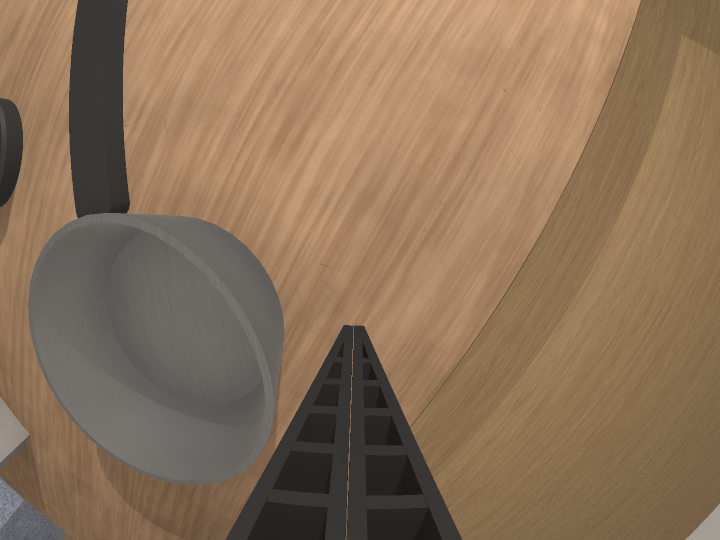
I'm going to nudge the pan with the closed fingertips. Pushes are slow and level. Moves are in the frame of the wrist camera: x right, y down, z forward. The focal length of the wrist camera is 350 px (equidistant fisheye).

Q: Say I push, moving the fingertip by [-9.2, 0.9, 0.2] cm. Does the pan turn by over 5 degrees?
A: No
